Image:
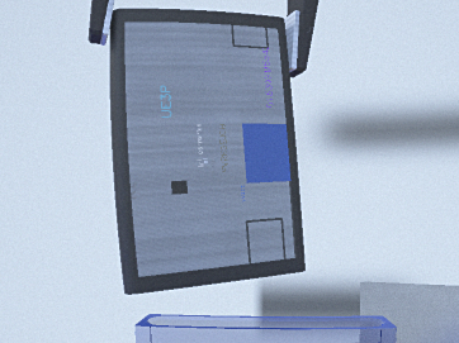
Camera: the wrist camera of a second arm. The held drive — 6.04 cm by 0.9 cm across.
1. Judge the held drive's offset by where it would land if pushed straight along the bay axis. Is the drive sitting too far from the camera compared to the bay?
Yes
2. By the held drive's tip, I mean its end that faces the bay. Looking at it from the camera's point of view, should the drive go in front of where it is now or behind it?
front
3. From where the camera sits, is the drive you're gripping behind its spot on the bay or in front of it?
Behind
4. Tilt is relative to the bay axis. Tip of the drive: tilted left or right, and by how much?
Right by 5°
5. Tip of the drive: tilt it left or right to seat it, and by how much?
Left by 5°
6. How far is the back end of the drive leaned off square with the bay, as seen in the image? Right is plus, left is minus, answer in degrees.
-5°
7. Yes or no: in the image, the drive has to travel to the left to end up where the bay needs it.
No
